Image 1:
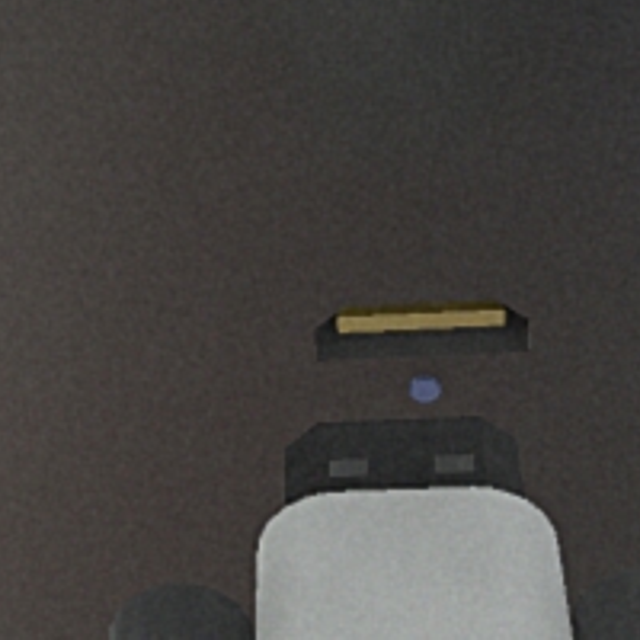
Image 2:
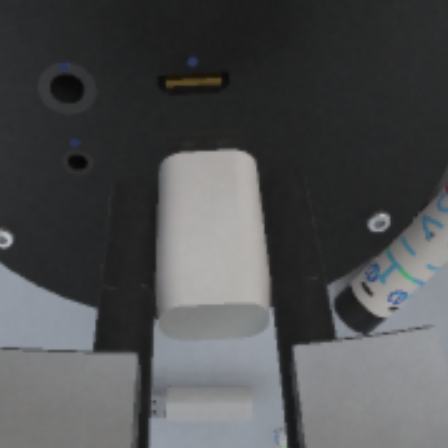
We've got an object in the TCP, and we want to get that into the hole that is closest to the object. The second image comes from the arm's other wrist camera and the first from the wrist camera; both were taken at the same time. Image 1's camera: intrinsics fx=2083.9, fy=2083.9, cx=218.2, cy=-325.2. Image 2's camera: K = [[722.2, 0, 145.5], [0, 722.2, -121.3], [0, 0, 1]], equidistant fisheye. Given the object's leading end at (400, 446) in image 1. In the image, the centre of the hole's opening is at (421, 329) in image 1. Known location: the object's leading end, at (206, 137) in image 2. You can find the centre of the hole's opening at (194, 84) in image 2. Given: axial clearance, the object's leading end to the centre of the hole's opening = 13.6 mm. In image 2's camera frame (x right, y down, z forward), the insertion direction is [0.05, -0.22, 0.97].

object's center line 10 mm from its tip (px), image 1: (408, 569)
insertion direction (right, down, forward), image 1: [0.02, -0.46, 0.89]
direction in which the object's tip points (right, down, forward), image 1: [0.04, -0.34, 0.94]
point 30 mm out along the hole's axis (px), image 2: (195, 171)
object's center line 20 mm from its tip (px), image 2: (209, 215)
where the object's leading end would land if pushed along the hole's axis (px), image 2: (204, 101)
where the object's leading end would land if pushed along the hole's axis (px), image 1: (389, 285)

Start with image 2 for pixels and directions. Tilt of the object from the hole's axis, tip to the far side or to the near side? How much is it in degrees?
near side, 7°

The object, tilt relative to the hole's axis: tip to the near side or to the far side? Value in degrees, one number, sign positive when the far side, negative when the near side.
-7

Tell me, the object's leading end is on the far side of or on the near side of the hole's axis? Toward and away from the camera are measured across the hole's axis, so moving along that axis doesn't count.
far side

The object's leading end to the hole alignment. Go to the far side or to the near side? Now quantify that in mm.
near side, 4 mm

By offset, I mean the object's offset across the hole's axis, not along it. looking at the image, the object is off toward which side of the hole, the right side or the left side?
the right side

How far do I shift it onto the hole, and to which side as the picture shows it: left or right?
2 mm to the left

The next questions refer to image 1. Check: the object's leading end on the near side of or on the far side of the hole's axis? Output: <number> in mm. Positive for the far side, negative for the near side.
-4

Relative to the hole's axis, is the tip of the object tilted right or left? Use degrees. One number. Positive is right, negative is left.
0
